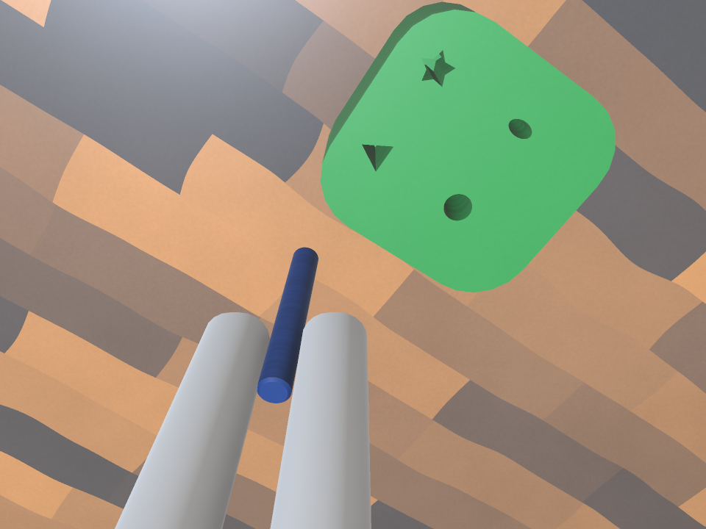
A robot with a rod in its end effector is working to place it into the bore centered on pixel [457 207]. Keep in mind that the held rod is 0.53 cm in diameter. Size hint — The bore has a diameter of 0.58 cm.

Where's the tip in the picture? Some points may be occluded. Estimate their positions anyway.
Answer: (305, 257)

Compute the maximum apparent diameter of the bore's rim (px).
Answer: 29 px

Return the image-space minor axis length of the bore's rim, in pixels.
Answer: 26 px

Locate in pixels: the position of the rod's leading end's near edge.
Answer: (304, 248)

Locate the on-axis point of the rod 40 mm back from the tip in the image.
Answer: (273, 391)

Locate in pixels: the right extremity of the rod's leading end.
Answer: (316, 257)

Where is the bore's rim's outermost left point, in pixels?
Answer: (443, 208)

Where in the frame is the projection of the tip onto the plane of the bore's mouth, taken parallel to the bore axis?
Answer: (307, 250)

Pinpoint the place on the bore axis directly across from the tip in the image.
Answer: (460, 213)

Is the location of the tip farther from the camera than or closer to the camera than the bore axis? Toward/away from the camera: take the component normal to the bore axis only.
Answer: Farther

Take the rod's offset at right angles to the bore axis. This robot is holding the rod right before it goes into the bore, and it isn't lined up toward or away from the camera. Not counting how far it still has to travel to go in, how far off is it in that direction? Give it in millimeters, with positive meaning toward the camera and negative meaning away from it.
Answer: -8.3 mm

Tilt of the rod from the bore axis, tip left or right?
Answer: Right

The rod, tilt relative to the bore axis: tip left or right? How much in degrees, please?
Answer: Right, 2°

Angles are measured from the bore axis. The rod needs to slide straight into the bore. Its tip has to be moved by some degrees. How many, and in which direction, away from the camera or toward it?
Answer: 4 degrees, away from the camera.
